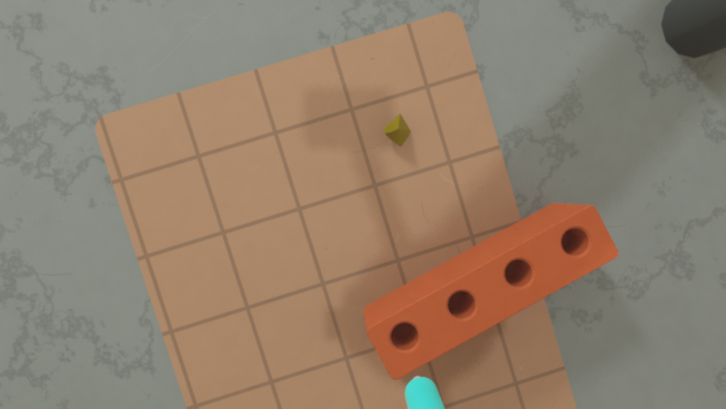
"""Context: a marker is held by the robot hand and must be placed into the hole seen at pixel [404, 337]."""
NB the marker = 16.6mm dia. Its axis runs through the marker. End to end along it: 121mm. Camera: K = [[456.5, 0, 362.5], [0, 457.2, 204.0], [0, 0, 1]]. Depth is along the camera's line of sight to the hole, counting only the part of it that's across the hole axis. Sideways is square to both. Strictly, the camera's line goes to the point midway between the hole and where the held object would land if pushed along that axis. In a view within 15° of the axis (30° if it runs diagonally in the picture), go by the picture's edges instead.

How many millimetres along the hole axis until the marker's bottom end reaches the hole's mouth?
22 mm

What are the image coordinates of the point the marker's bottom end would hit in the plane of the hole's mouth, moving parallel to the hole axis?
[410, 361]

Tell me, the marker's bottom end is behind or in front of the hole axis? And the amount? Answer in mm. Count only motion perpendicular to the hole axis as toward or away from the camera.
15 mm behind

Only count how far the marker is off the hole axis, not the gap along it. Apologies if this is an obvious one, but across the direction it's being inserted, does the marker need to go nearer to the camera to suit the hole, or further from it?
nearer

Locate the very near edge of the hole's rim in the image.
[399, 324]

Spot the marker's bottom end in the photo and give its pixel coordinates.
[416, 376]

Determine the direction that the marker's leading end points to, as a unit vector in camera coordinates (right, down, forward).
[-0.01, -0.03, 1.00]

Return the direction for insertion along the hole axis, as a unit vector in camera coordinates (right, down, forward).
[-0.04, -0.03, 1.00]
